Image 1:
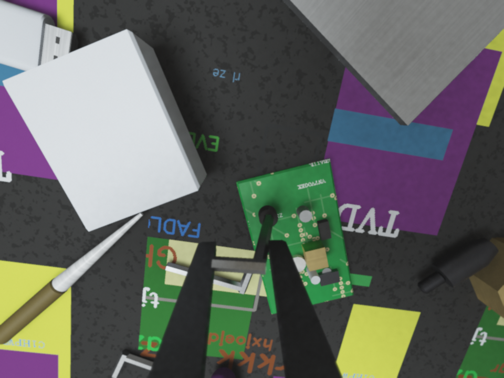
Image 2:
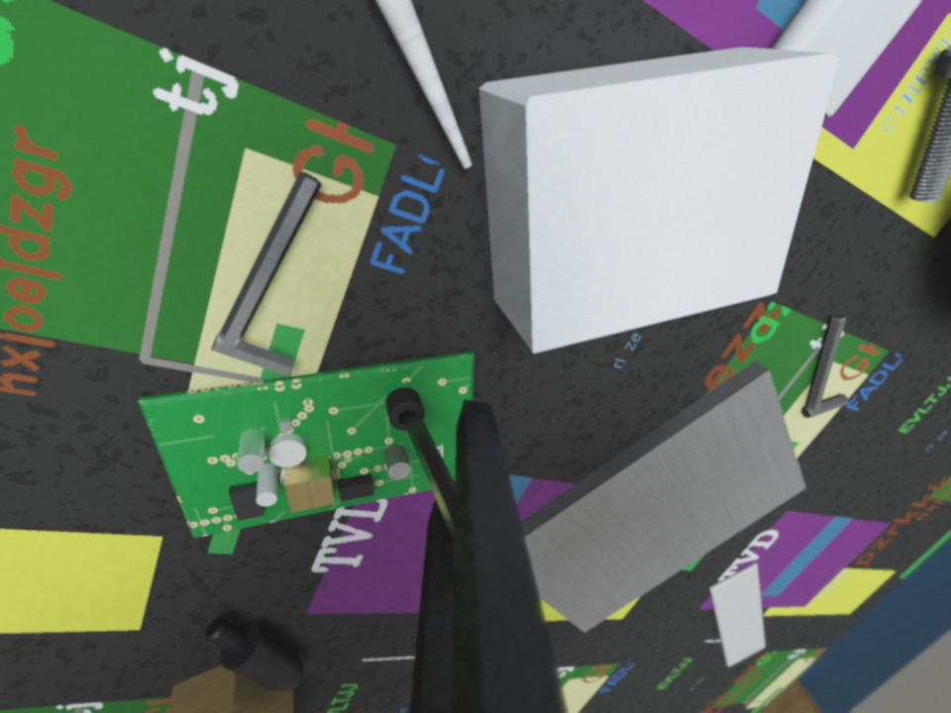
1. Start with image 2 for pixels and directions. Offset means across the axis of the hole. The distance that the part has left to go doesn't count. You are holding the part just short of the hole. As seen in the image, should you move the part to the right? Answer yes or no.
No
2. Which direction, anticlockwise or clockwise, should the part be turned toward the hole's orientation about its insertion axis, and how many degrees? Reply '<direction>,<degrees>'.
anticlockwise,13
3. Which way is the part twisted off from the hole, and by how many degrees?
Clockwise, 13°
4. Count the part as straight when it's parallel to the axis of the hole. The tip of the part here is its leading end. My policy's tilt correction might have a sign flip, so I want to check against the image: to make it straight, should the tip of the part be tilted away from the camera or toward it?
The tip should be tilted toward the camera.
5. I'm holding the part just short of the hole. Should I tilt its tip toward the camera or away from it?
Toward the camera.
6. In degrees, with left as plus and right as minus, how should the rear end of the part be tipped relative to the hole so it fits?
+4°
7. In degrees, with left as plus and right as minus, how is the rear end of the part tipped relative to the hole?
-4°
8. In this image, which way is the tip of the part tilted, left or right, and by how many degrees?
Left, 4 degrees
